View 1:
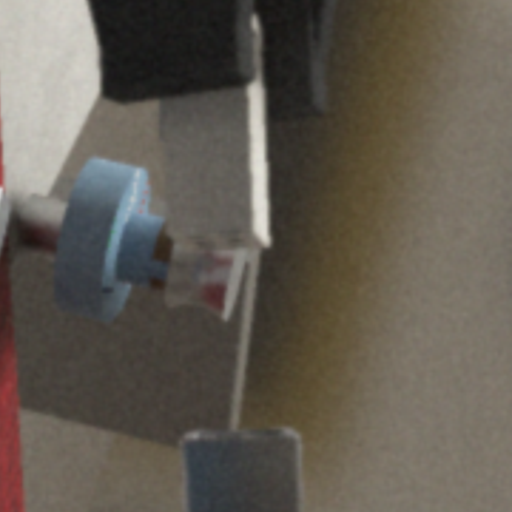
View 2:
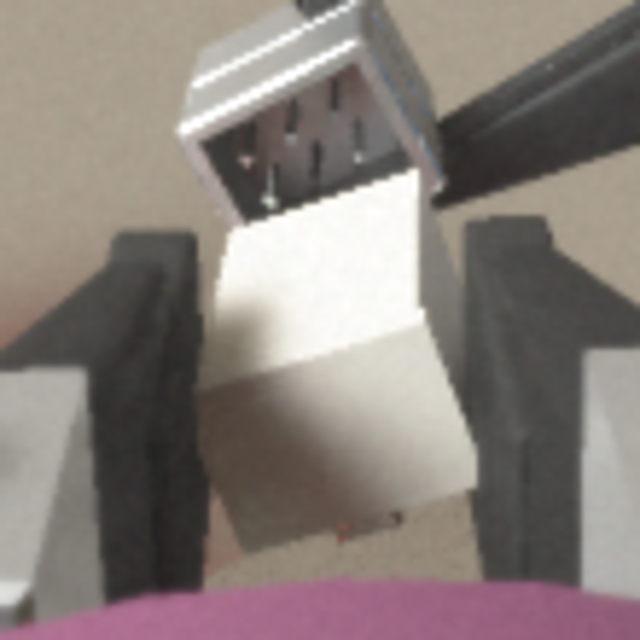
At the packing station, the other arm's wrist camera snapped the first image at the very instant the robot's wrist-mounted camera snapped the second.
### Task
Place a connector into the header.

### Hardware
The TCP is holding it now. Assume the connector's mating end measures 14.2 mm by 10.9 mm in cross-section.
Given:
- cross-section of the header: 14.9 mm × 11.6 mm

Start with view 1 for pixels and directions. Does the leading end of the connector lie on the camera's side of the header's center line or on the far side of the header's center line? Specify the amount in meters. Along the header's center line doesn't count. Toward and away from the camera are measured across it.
camera's side, 0.0030 m
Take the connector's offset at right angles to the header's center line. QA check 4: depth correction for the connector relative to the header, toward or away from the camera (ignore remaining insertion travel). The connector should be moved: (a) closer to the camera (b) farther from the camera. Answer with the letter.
b
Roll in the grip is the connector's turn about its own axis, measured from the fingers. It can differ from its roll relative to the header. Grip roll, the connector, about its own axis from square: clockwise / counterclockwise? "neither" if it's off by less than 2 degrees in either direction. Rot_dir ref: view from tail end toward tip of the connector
counterclockwise
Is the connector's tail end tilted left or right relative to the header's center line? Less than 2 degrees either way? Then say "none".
none
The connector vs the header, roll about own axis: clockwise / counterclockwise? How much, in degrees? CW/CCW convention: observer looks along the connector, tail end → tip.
clockwise, 8.1 degrees
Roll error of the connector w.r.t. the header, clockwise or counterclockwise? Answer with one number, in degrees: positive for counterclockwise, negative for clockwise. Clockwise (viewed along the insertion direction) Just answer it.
-8.1
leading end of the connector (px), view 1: (219, 242)
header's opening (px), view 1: (240, 433)
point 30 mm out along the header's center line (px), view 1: (231, 203)
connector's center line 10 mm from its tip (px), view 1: (216, 165)
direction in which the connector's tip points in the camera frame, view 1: [0.04, 1.00, -0.04]
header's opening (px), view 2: (310, 161)
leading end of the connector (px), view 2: (350, 266)
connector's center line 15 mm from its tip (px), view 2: (342, 350)
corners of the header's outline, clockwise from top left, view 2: (197, 142), (356, 61), (422, 179), (265, 258)
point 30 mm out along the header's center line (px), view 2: (300, 292)
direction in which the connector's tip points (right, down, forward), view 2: [0.07, -0.17, 0.98]
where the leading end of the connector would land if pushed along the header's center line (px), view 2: (351, 162)
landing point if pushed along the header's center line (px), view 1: (226, 434)
